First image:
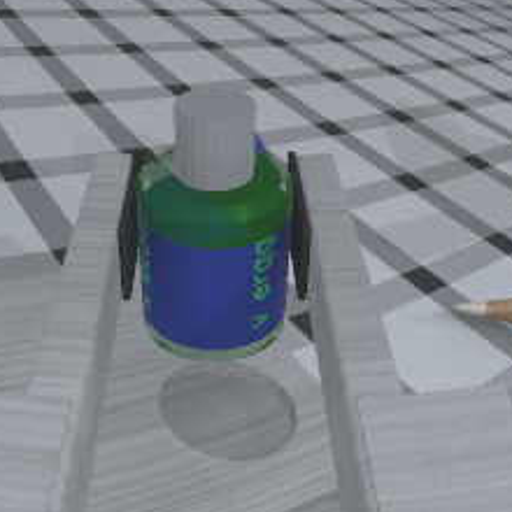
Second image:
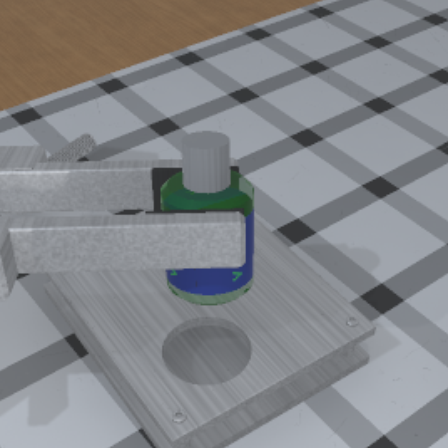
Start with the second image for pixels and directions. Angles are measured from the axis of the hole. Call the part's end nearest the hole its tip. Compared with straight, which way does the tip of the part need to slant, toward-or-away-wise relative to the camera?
Away from the camera
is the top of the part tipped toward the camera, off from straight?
no
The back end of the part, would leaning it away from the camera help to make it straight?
No
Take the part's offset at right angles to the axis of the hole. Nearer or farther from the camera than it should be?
farther
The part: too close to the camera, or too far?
Too far
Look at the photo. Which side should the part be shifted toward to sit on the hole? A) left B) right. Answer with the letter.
A
